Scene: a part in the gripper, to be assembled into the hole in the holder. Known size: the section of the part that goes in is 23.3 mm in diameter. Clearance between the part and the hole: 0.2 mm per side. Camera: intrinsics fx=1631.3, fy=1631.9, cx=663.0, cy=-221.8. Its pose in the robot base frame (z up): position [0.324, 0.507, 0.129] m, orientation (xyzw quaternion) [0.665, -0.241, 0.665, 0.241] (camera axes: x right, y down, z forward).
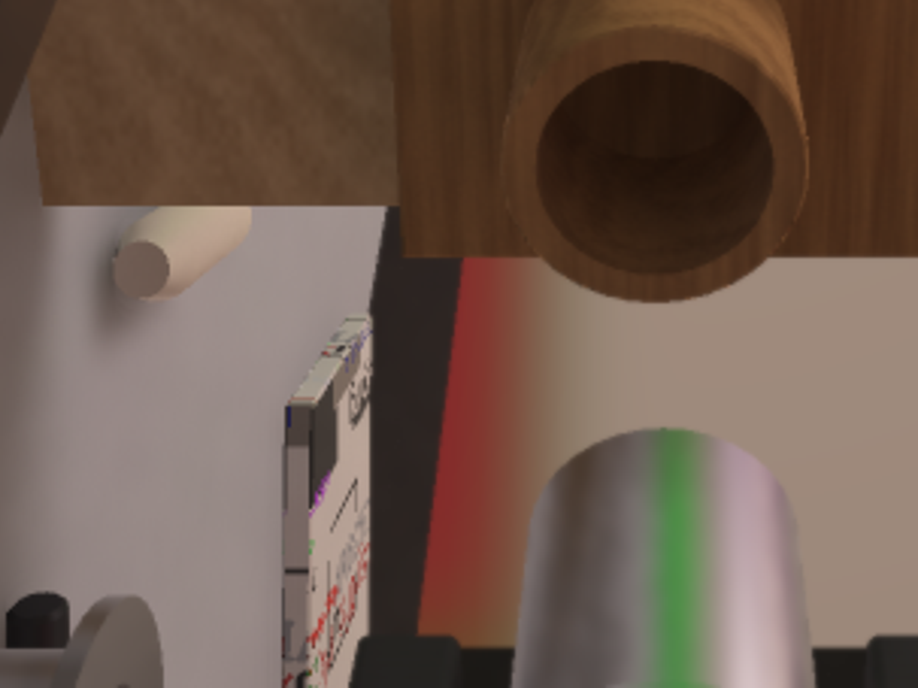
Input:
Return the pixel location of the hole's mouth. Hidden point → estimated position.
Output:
(654,169)
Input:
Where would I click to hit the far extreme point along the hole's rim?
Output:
(654,274)
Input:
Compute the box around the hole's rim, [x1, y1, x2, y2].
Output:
[536, 61, 773, 273]
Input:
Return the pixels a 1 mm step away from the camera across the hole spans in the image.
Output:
9.1
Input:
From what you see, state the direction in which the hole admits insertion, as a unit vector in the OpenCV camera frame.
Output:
[0.00, -0.27, 0.96]
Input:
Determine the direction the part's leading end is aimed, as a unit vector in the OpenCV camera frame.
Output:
[0.00, -0.27, 0.96]
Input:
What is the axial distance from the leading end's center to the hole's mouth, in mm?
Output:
27.9 mm
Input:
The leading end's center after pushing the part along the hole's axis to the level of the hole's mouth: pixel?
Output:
(663,346)
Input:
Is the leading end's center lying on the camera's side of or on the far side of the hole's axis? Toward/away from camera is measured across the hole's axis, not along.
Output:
far side
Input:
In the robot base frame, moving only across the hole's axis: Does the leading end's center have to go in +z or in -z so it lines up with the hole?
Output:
-z
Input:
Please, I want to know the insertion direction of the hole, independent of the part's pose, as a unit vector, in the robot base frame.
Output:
[0.91, -0.41, 0.00]
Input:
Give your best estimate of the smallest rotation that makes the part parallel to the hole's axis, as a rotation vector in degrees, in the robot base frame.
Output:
[0, 0, 0]
